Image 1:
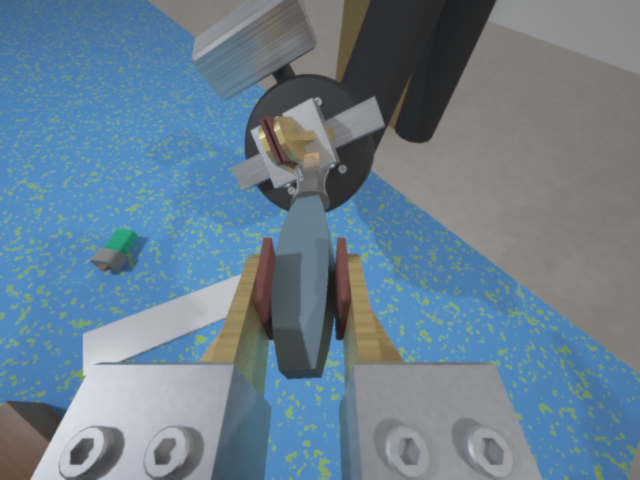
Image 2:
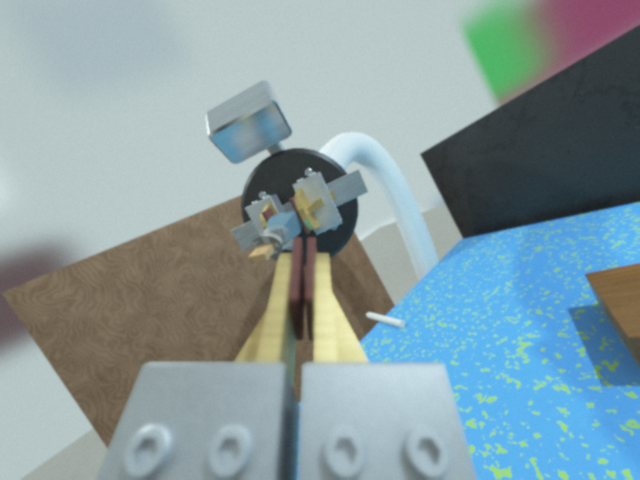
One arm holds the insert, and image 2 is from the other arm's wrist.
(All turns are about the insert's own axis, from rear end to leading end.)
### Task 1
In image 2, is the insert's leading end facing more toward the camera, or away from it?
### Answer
Toward
